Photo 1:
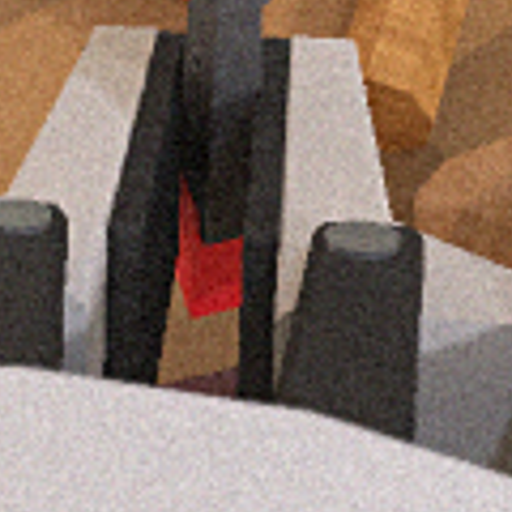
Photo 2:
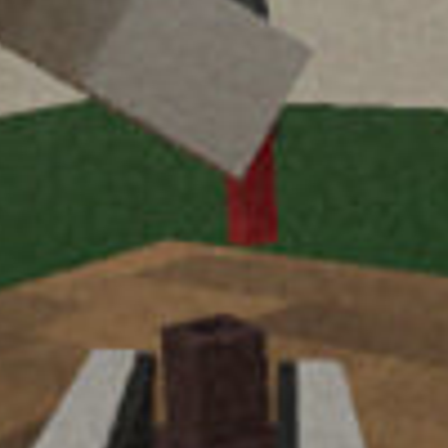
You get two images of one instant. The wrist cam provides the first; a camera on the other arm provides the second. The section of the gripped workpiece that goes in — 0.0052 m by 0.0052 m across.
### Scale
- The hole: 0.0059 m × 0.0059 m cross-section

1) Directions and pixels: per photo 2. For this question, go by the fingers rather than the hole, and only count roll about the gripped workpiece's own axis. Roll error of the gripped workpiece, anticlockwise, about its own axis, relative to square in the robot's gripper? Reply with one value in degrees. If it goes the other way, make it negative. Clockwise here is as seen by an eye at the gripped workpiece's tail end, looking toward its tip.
21
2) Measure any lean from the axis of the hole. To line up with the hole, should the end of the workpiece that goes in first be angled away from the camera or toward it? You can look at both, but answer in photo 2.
away
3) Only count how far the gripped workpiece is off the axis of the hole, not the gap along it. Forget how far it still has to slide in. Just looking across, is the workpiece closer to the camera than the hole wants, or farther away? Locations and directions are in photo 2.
farther away
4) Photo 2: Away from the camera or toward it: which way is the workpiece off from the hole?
away
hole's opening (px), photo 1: (231, 425)
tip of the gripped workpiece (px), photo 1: (210, 288)
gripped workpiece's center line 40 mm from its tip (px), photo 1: (225, 13)
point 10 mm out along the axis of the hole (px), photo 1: (244, 373)
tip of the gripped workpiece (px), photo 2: (253, 242)
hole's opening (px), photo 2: (212, 326)
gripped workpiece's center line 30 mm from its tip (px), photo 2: (241, 33)
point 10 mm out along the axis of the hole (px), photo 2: (207, 257)
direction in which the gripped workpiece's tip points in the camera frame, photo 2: [0.07, 1.00, 0.06]
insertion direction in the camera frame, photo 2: [0.07, 0.99, 0.14]
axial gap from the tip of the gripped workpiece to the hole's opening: 10.8 mm
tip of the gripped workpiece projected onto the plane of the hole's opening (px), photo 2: (258, 315)
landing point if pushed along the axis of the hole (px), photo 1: (198, 346)
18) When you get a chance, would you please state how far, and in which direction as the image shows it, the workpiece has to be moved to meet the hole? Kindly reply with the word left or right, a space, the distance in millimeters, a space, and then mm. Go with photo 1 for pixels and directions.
right 4.6 mm
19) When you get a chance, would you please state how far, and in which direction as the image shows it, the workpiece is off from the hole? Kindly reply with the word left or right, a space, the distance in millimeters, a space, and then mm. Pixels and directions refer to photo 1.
left 4.6 mm
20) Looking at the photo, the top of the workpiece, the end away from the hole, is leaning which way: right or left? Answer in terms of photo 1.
left
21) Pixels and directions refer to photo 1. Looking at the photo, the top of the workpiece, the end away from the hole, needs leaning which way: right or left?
right
